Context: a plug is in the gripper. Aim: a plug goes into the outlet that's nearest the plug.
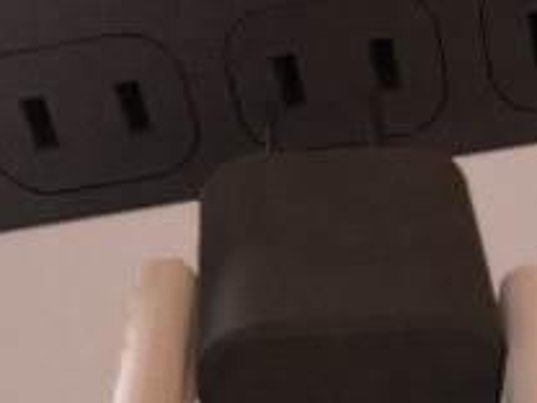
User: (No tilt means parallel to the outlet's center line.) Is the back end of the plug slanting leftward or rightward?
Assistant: It slants rightward.
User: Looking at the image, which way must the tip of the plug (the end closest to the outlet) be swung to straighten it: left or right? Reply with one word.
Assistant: right
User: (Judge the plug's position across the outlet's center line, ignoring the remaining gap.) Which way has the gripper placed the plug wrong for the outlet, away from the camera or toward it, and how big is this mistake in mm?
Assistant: Away from the camera, 1.8 mm.
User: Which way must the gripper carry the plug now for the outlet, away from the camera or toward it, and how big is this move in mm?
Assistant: Toward the camera, 1.8 mm.
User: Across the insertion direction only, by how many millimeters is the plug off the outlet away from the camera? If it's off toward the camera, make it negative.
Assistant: +1.8 mm
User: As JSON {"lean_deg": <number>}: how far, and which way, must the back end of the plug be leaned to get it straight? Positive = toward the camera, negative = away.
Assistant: {"lean_deg": 6}
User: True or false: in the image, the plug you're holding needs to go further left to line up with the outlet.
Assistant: False
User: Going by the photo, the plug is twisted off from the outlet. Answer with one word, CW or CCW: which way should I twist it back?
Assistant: CCW
